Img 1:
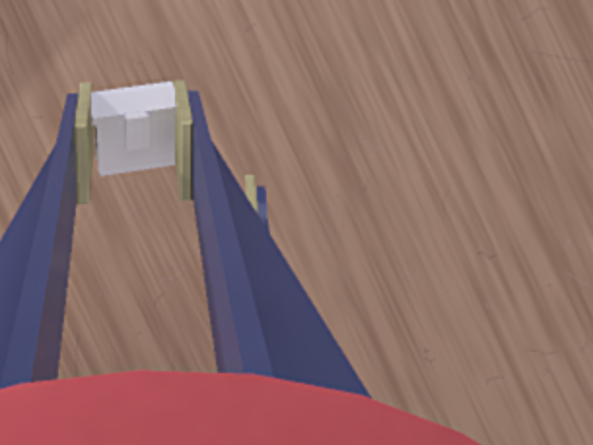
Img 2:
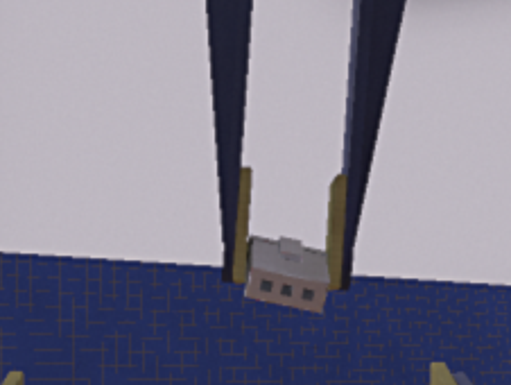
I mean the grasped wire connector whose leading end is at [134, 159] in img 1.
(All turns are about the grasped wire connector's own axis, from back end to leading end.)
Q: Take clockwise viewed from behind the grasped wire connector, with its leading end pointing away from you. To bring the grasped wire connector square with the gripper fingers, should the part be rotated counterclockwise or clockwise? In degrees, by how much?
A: Clockwise, 9°
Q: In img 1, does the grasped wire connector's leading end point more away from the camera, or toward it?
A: Away
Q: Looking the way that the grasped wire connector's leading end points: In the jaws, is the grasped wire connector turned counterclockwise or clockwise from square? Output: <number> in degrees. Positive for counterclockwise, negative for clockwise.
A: 9
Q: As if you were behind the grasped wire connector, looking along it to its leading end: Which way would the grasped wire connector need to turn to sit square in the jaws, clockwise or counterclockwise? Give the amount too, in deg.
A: Clockwise, 9°
